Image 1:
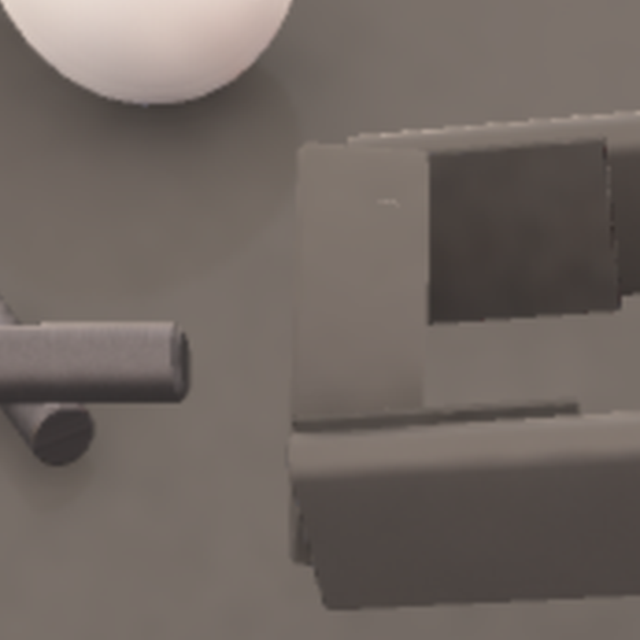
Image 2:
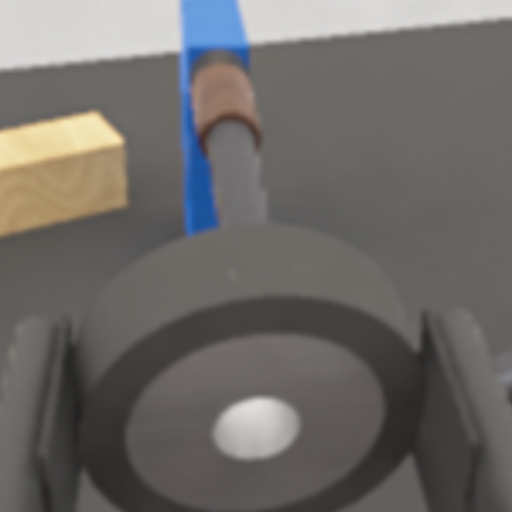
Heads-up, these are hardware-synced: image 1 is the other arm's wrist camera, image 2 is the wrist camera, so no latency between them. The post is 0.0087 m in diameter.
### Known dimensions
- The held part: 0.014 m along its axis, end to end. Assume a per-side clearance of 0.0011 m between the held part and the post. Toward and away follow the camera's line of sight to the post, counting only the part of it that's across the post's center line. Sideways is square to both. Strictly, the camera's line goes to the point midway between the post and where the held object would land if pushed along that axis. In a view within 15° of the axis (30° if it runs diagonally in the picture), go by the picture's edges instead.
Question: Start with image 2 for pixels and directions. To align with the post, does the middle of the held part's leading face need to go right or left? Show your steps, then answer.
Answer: Leading end at [240, 353], post at [262, 316]
Gap along the axis ≈ 13.5 mm
Pushed straight on, it lands at [231, 297]
Its miss has a component of 27.3 px left
Scale that way ≈ 6.93 px/mm
Offset = 27.3 / 6.93 = 3.9 mm
Answer: right

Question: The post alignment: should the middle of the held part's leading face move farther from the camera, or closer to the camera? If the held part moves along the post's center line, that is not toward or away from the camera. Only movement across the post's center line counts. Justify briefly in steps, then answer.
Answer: Image 2: leading end at [240, 353], post at [262, 316]
Image 1: leading end at [293, 360], post at [185, 363]
Let g be the gap along the axis, d the offset away from image 2's camera, and s the offset to the right in image 2
s ≈ -3.9 mm
In image 2 it looks 4.3 mm out along the axis: 0.58 g + 0.82 d + 0.02 s = 4.3
In image 1 it looks 12.3 mm out along the axis: 0.98 g + 0.13 d + 0.13 s = 12.3
Solving: g = 13.6 mm, d = -4.3 mm
Answer: farther

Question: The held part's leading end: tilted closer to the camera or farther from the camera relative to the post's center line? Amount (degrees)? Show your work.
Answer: If it were straight, the held part would be seen about 37° from end-on
It's seen about 45° from end-on
Its tail end leans 45 - 37 = 8° farther from the camera, so its leading end points closer to the camera
Answer: closer, 8 degrees

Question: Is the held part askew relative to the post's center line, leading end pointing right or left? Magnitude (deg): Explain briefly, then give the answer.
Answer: Leading end at [240, 353]
10 mm back along its center line: [251, 406]
If it were straight, that would be at [247, 399]
The difference has a component of 3.3 px right
At about 7.81 px/mm, that's 3.3 / 7.81 = 0.4 mm
Its tail end leans asin(0.4 / 10) = 2° that way, so its leading end points left
Answer: left, 2 degrees

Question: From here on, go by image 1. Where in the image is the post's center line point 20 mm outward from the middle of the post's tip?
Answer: [355, 362]

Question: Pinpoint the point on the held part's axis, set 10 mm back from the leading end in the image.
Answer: [380, 365]

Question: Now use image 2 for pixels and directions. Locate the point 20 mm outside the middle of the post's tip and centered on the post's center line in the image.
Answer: [278, 402]

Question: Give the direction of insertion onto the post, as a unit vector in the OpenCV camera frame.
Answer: [-0.11, -0.61, 0.78]

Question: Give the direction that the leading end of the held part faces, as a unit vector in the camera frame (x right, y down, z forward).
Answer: [-0.17, -0.70, 0.69]

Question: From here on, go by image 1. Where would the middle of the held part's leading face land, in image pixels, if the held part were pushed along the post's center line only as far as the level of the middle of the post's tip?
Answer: [176, 361]

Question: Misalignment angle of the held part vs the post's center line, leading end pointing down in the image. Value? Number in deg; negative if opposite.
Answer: -4

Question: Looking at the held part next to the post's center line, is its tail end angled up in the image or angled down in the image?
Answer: down
